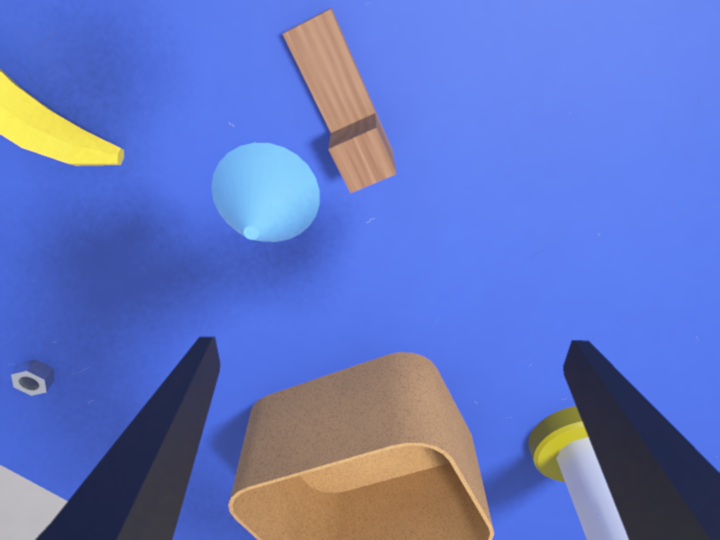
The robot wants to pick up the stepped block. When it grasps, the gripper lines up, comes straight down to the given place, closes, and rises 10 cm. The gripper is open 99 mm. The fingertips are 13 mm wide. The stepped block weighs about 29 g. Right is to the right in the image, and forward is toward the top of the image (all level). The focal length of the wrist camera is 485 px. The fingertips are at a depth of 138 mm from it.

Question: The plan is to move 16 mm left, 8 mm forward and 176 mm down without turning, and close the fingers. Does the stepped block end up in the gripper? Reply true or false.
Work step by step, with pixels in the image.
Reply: Open fingertips: (264, 130) and (435, 132)
Their height above the table: 17 mm
Way in: clear.
The fingers overlap it by 21 mm from their tips.
Width at the pads: 31 mm
Once gripped, the pads press on it about 10° from head-on.
Weight: about 29 g
Center of mass: (352, 123), 5 mm horizontally from the middle of where it's gripped
The pads can hold that.
Answer: true
